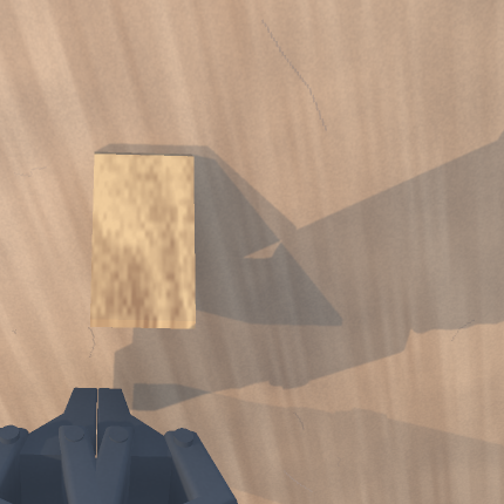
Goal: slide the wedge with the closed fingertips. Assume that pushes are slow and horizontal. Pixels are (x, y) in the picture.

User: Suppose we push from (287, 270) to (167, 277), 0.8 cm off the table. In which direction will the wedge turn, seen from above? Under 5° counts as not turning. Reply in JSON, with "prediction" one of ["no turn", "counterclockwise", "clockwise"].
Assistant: {"prediction": "clockwise"}
